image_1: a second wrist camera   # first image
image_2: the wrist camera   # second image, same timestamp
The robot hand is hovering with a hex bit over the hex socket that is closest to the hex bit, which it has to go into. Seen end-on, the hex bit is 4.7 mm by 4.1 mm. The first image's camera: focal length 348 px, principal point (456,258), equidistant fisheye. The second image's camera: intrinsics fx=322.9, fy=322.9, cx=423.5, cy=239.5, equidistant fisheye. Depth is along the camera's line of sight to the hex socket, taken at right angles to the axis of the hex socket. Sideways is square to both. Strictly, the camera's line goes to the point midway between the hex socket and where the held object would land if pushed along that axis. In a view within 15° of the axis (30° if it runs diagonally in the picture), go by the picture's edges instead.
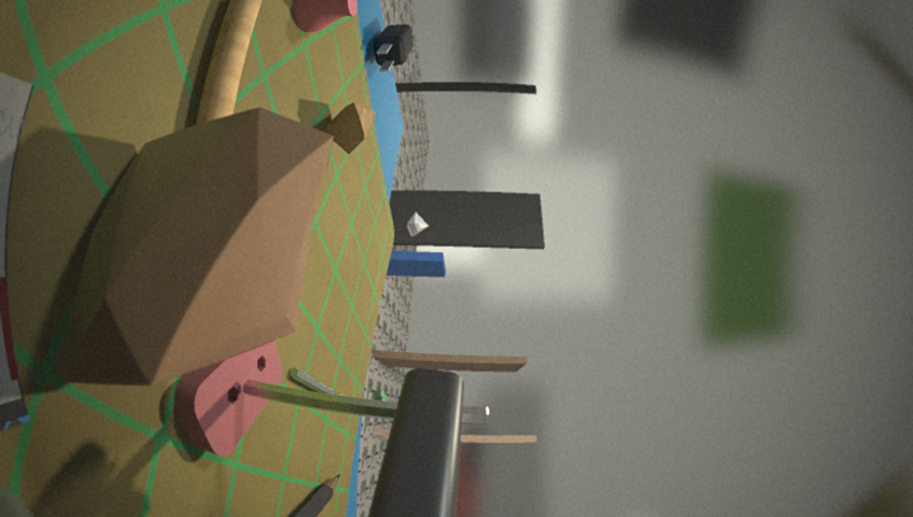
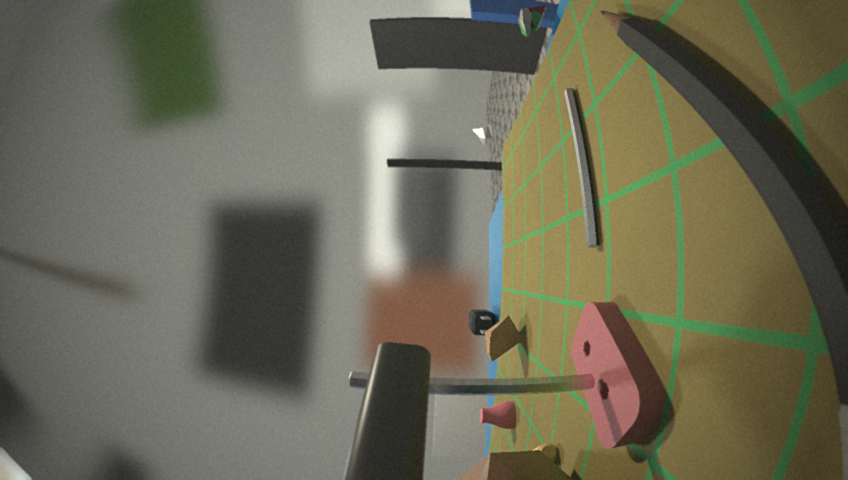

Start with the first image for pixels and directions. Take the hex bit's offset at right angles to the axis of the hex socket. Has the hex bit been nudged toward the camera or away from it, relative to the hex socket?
Away from it
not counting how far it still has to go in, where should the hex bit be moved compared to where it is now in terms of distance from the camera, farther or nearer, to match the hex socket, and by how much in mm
nearer, 2.8 mm
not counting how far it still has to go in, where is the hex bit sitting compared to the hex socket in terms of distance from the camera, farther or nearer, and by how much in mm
farther, 2.8 mm
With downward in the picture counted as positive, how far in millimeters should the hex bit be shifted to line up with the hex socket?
+3.3 mm
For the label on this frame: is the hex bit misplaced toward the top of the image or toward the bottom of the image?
Top
